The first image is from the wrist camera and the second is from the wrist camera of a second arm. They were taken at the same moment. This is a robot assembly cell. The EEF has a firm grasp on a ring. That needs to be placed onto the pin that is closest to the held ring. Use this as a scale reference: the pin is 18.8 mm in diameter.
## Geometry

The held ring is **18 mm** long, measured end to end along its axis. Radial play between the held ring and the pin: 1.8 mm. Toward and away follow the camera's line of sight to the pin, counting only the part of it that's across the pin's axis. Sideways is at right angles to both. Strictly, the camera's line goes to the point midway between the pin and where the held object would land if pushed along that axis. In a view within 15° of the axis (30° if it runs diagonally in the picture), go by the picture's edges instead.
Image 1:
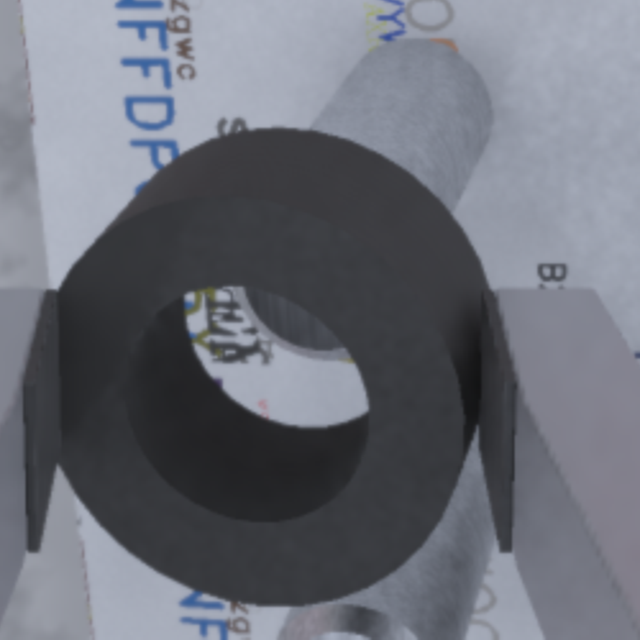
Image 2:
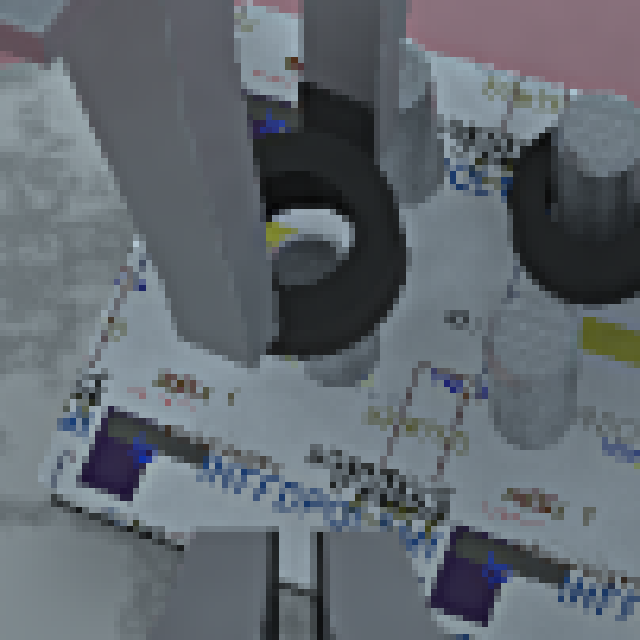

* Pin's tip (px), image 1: (313, 281)
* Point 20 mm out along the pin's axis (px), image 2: (290, 235)
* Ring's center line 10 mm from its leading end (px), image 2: (298, 243)
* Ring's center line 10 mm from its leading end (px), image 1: (269, 365)
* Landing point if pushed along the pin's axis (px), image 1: (313, 290)
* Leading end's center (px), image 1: (296, 319)

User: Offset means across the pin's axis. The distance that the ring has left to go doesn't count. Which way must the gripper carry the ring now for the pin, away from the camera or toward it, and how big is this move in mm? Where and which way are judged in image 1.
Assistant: Toward the camera, 0.9 mm.
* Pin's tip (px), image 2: (306, 271)
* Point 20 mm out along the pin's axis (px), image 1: (259, 371)
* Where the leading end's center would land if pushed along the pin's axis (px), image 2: (311, 273)
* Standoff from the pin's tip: 0.66 cm
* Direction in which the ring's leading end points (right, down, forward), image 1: [0.27, -0.21, 0.94]
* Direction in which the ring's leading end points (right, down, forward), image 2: [0.15, 0.37, 0.92]
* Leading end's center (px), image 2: (306, 261)

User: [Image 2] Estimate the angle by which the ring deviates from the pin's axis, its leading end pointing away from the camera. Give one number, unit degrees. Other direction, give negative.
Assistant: 0
